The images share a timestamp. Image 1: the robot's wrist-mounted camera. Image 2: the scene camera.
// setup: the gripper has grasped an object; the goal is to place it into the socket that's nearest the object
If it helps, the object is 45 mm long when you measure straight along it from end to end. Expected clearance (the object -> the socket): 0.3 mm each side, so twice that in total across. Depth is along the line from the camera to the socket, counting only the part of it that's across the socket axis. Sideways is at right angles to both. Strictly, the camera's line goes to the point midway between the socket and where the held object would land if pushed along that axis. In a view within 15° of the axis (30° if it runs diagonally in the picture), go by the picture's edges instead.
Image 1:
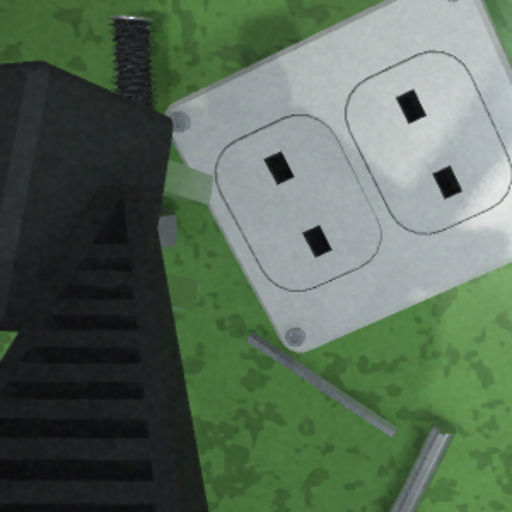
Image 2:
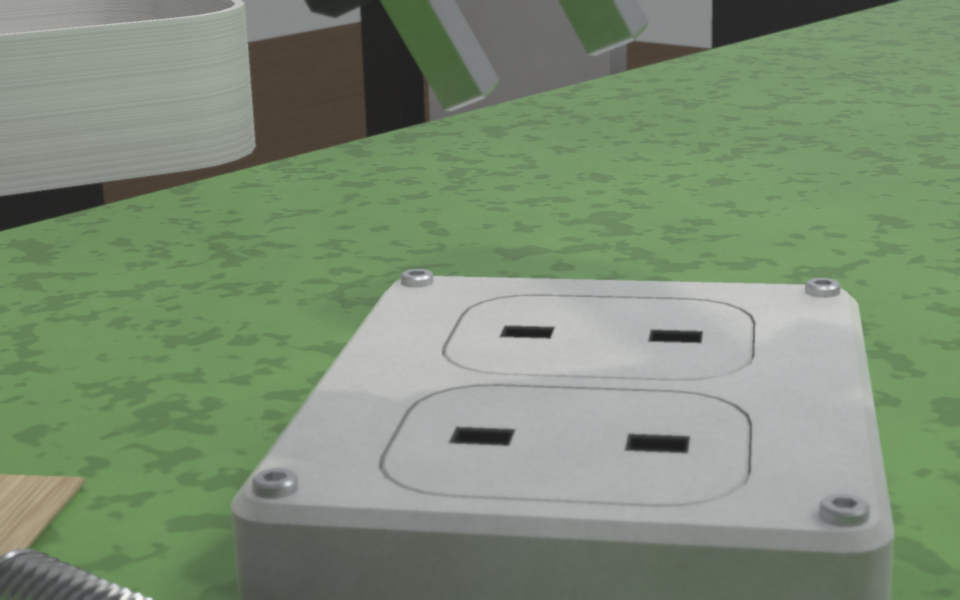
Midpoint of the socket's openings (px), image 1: (298, 205)
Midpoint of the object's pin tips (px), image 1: (198, 242)
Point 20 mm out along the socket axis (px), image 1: (270, 217)
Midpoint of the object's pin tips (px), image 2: (544, 71)
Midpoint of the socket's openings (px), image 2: (569, 439)
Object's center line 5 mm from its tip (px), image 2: (522, 33)
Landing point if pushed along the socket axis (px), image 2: (550, 454)
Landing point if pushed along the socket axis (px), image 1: (279, 206)

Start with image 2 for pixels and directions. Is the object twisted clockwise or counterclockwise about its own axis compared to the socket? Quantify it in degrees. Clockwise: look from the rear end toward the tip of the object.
Clockwise, 24°

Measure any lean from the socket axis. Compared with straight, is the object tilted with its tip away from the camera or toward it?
It's tilted with its tip away from the camera.

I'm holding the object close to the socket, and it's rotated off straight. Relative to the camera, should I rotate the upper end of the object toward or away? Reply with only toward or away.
away

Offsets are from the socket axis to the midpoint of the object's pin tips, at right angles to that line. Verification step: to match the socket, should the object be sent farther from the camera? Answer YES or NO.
YES

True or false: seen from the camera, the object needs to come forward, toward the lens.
False

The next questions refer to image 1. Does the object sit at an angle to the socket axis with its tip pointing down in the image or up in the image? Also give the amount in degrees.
Down, 27°

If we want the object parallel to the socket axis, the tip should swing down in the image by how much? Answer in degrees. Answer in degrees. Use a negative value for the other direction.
-27
